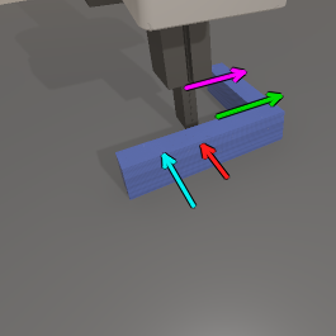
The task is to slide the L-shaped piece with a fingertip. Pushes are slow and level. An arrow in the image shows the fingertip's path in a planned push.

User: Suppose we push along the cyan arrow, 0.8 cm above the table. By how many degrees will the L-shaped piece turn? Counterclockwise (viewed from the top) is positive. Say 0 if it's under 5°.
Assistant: -21

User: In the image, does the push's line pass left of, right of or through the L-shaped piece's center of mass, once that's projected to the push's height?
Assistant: Left of it

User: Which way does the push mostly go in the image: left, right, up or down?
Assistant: up

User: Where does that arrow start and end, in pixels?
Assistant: From (193, 205) to (164, 155)
